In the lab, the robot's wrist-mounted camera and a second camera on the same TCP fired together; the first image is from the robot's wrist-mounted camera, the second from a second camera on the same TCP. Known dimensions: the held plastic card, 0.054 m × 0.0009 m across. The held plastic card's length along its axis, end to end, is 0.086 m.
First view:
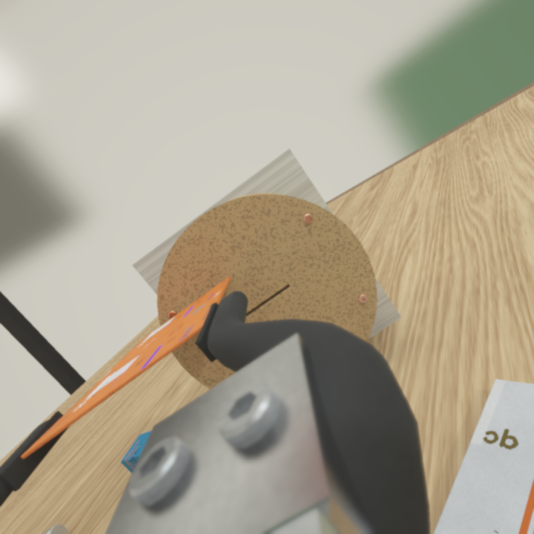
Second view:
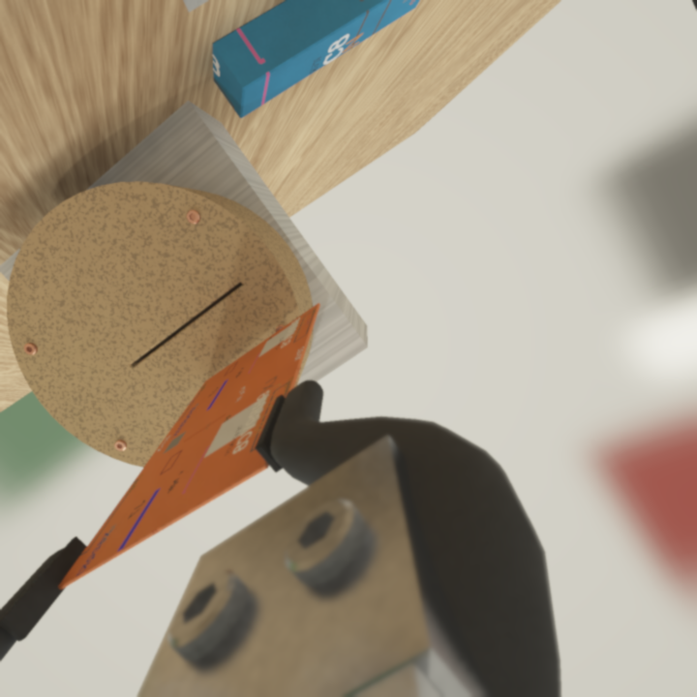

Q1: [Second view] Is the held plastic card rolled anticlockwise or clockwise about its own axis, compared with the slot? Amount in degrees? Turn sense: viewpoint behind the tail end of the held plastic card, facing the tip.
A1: 0°
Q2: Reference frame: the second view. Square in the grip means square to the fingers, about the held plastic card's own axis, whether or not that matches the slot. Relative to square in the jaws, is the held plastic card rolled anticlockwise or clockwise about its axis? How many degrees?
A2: Anticlockwise, 1°
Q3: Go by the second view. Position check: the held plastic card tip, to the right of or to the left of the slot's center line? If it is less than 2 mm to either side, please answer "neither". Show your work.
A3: Tip at (260, 344), slot at (184, 326)
Gap along the axis ≈ 3.6 mm
Pushed straight in, it lands at (262, 341)
Its miss has a component of 77.0 px to the right
Scale that way ≈ 2.68 px/mm
Offset = 77.0 / 2.68 = 28.7 mm
=> Right
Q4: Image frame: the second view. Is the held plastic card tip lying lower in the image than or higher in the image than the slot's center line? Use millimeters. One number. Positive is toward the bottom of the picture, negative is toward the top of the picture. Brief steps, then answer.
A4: Tip at (260, 344), slot at (184, 326)
Gap along the axis ≈ 3.6 mm
Pushed straight in, it lands at (262, 341)
Its miss has a component of 15.0 px toward the bottom of the picture
Scale that way ≈ 2.63 px/mm
Offset = 15.0 / 2.63 = 5.7 mm
=> 5.7
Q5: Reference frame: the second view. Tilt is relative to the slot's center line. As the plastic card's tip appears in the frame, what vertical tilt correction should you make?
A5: Tip tilted down
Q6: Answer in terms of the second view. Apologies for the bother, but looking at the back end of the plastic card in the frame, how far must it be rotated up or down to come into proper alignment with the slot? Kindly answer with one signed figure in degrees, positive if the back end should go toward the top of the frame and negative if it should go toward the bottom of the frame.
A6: +8°
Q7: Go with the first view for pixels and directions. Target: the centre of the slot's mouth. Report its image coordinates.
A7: (245, 316)
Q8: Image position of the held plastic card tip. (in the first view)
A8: (185, 308)
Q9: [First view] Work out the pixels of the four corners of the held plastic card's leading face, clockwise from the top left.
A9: (143, 338), (227, 277), (228, 279), (144, 340)
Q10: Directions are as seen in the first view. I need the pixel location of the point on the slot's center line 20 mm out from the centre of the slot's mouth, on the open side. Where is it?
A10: (243, 333)
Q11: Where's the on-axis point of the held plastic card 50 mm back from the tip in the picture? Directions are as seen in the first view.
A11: (157, 342)
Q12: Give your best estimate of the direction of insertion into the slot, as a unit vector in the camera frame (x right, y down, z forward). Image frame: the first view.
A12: [-0.03, -0.22, 0.98]
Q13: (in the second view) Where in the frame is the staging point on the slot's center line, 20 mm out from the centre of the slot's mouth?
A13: (160, 340)
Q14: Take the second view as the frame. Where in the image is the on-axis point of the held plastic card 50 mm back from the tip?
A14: (216, 422)
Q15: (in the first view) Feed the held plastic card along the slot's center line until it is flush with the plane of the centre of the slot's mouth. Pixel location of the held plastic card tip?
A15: (187, 306)
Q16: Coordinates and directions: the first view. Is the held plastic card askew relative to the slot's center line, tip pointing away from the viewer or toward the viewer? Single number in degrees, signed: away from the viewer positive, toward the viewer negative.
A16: 7
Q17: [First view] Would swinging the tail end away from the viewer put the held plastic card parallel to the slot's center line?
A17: Yes
